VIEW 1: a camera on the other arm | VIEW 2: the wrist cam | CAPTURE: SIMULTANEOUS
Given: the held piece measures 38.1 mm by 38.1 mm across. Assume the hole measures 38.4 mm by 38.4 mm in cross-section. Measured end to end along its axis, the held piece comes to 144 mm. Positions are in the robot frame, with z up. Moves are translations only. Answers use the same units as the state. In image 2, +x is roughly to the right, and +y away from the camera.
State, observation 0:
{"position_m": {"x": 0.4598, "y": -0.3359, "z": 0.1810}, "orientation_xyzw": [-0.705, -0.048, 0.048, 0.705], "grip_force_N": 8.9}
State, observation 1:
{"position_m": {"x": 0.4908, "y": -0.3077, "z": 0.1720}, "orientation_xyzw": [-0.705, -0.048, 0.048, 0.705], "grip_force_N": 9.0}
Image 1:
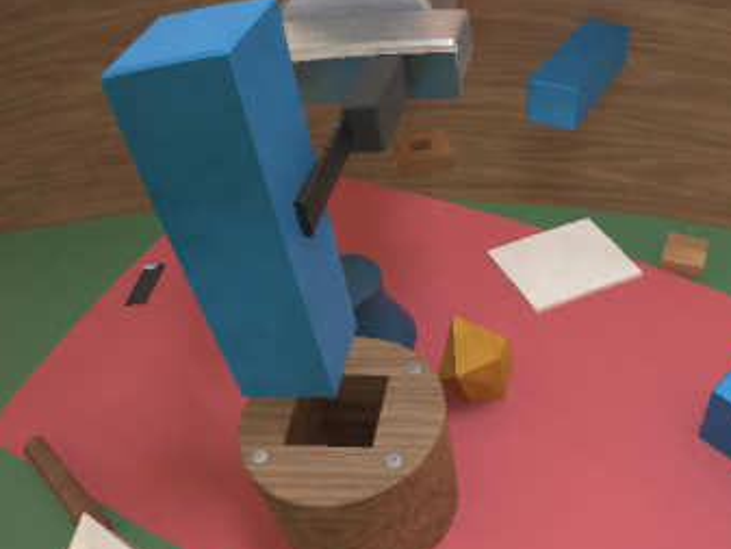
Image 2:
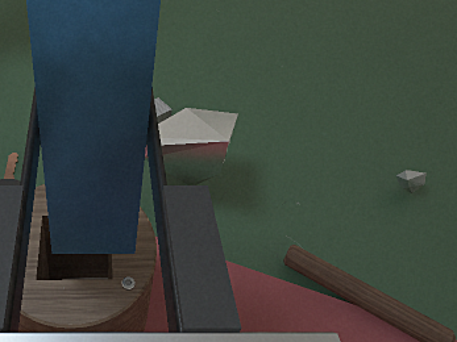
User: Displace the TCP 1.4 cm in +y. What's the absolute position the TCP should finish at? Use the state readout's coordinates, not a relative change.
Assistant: {"x": 0.4908, "y": -0.2937, "z": 0.1720}
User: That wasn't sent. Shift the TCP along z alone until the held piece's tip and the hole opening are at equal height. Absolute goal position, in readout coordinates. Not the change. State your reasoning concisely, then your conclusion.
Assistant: Now at {"x": 0.4908, "y": -0.3077, "z": 0.1720}
Move by {"x": 0.0000, "y": 0.0000, "z": -0.0269}
x: 0.4908 + 0.0000 = 0.4908
y: -0.3077 + 0.0000 = -0.3077
z: 0.1720 - 0.0269 = 0.1451
Answer: {"x": 0.4908, "y": -0.3077, "z": 0.1451}
